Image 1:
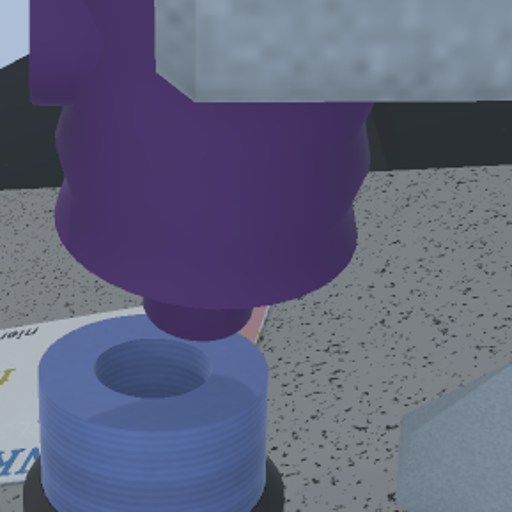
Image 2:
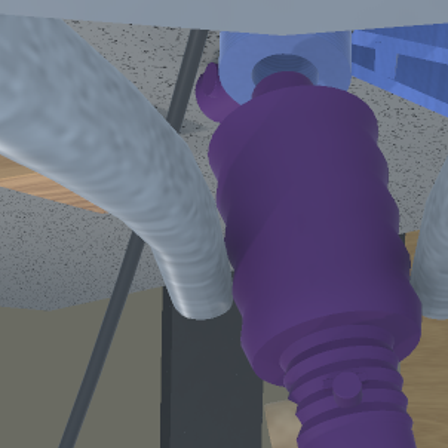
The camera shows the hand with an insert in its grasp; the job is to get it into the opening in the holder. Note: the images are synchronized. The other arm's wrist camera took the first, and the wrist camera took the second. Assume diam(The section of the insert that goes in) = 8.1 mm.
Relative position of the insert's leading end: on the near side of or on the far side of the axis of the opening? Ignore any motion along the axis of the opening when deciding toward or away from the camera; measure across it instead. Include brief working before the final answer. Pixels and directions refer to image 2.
Image 2: tip at [282, 93], opening at [285, 76]
Image 1: tip at [197, 307], opening at [152, 367]
Let g be the gap along the axis, d the offset away from image 2's camera, and s the offset to the right in image 2
s ≈ -0.3 mm
In image 2 it looks 1.9 mm out along the axis: 0.8 g + 0.6 d = 1.9
In image 1 it looks 3.3 mm across the axis (right is positive): -1.0 d - 0.08 s = 3.3
Solving: g = 4.8 mm, d = -3.3 mm
=> near side
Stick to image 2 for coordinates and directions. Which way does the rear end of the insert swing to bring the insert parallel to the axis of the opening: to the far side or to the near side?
far side
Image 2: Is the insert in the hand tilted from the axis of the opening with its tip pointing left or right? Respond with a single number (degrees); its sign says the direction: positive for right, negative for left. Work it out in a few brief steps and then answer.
Tip at [282, 93]
30 mm back along its center line: [326, 304]
If it were straight, that would be at [280, 315]
The difference has a component of 46.4 px right
At about 8.53 px/mm, that's 46.4 / 8.53 = 5.4 mm
Its rear end leans asin(5.4 / 30) = 10° that way, so its tip points left
=> -10
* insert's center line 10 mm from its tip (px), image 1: [207, 192]
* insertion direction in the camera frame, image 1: [0.01, 0.96, 0.30]
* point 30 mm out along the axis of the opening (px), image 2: [283, 289]
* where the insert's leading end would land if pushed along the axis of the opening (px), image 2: [282, 59]
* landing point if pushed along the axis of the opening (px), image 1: [196, 366]
